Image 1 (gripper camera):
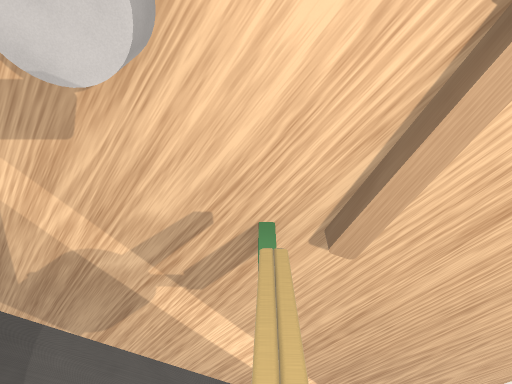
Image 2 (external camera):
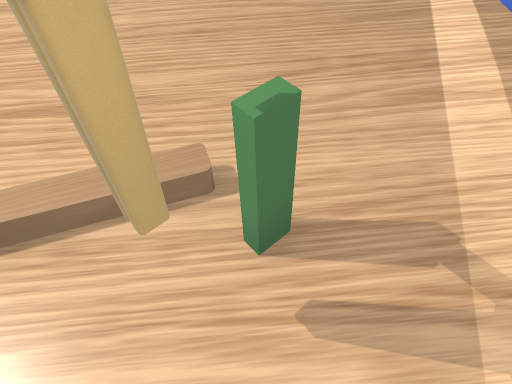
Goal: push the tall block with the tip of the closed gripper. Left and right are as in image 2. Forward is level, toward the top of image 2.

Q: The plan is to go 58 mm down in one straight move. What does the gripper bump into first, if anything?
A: Nothing
